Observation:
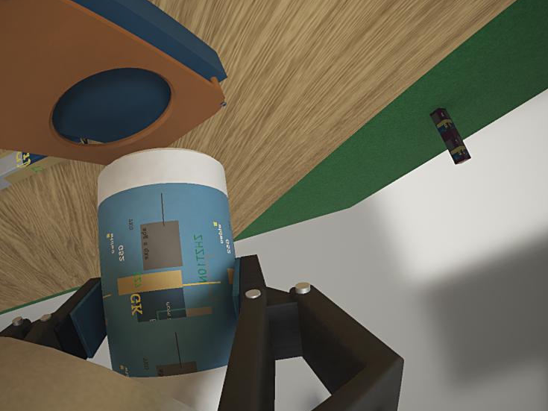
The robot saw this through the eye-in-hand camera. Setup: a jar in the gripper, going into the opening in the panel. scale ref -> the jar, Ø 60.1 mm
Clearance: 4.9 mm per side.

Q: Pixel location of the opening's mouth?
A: (113, 114)

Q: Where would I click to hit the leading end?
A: (161, 176)

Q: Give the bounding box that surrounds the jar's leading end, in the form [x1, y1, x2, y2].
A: [102, 147, 219, 196]

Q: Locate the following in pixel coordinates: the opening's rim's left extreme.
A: (55, 134)

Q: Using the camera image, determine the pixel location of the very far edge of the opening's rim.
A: (122, 144)

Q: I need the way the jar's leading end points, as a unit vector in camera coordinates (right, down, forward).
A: [-0.14, -0.98, 0.16]

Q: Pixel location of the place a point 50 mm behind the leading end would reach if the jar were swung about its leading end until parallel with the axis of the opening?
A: (194, 276)

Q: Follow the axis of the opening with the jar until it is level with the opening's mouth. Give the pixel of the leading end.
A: (137, 94)

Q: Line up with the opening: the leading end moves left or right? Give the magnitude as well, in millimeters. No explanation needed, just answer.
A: left, 16 mm

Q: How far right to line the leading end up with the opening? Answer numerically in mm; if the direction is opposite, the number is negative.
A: -16

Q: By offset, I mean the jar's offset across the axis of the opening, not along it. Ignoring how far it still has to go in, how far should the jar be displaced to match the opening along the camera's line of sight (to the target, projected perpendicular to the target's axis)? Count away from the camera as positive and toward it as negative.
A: +11 mm

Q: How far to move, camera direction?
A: 11 mm away from the camera.

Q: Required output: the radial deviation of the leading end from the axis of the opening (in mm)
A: 19 mm
